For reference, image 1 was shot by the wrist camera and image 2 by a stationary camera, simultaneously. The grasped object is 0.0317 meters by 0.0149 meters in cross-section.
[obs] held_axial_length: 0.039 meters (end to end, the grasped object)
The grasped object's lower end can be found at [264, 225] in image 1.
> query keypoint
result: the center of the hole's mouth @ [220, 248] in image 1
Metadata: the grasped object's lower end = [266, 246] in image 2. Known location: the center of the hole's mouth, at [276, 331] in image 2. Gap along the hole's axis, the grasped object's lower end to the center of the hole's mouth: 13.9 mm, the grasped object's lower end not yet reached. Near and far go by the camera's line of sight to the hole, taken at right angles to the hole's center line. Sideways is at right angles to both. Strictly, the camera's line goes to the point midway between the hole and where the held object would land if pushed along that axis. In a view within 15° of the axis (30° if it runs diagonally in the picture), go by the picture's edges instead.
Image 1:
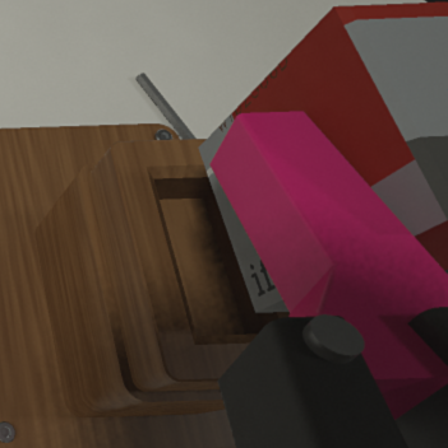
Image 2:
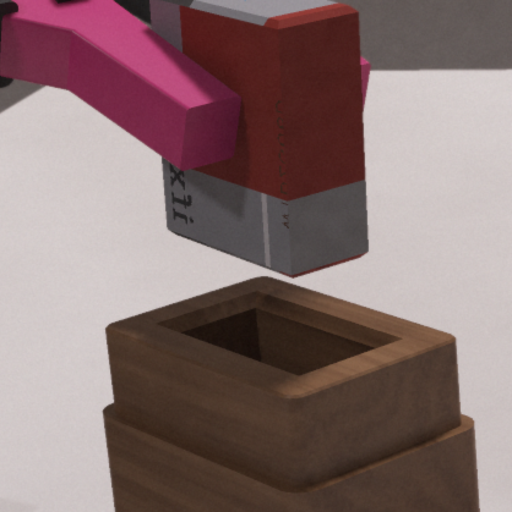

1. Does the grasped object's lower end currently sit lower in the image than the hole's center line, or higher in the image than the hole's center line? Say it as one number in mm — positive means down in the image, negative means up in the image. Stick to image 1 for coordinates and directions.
1

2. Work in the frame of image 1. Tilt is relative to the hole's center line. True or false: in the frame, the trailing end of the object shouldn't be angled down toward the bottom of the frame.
False

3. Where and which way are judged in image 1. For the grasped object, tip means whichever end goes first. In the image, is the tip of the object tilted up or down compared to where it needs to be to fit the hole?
down

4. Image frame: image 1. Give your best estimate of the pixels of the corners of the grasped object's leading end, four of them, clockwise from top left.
[202, 154], [271, 152], [334, 305], [256, 308]

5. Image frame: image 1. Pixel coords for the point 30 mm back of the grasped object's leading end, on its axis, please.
[395, 135]

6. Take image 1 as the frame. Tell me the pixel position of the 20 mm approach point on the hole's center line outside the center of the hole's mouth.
[285, 208]

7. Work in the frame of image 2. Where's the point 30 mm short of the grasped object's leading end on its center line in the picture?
[255, 57]

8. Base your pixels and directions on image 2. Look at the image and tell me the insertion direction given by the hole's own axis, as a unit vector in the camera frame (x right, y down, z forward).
[0.06, 0.94, 0.34]

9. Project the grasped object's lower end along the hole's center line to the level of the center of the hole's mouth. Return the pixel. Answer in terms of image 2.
[274, 330]

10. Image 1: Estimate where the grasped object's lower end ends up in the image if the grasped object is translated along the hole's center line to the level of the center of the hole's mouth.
[221, 251]

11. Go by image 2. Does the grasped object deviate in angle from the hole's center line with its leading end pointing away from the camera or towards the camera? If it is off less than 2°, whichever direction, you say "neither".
neither
